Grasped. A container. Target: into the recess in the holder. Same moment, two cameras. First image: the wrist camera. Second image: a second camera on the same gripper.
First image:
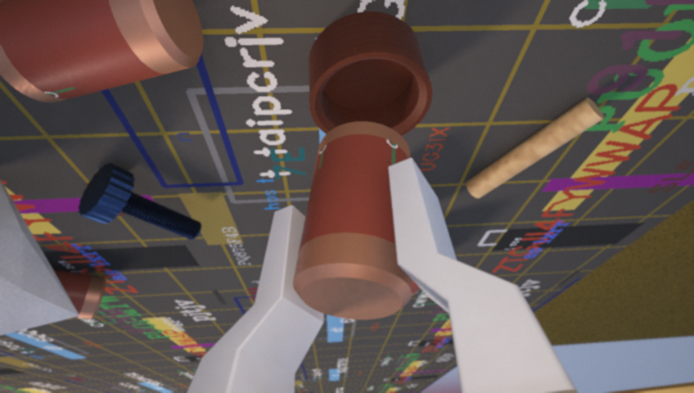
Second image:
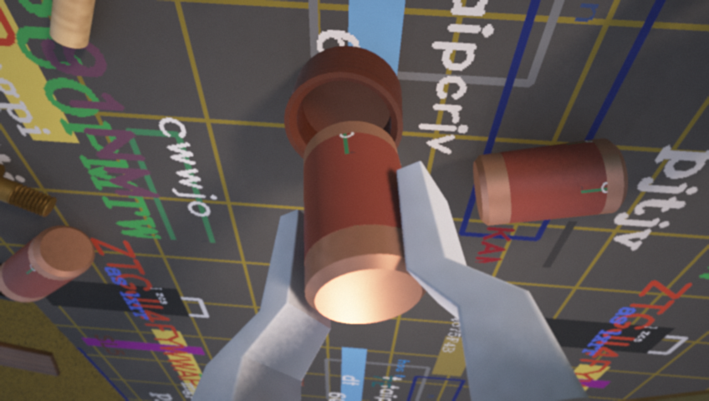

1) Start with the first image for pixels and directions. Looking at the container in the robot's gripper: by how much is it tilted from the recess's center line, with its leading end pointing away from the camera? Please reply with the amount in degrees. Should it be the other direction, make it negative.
6
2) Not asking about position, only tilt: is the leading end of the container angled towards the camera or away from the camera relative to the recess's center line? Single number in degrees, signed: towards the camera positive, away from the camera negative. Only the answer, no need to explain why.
-6
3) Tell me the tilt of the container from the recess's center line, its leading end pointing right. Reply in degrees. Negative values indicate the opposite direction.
9
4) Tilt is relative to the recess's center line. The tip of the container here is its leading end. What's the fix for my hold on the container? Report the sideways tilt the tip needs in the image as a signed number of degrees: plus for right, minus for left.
-9°
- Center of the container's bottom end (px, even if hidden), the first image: x=364, y=151
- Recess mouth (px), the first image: x=370, y=104
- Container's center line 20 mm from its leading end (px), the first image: x=359, y=206
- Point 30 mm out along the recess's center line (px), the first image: x=382, y=183
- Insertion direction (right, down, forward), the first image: [-0.07, -0.83, 0.55]
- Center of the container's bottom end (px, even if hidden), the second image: x=349, y=154
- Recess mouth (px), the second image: x=343, y=128
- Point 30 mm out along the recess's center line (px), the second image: x=332, y=190
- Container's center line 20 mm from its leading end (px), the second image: x=356, y=207
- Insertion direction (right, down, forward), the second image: [0.07, -0.68, 0.73]
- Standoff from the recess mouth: 17 mm
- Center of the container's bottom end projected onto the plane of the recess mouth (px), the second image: x=354, y=123
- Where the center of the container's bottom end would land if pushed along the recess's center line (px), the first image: x=359, y=110
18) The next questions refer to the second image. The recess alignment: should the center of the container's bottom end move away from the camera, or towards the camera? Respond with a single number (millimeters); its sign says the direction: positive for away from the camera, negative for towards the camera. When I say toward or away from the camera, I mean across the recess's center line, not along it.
3
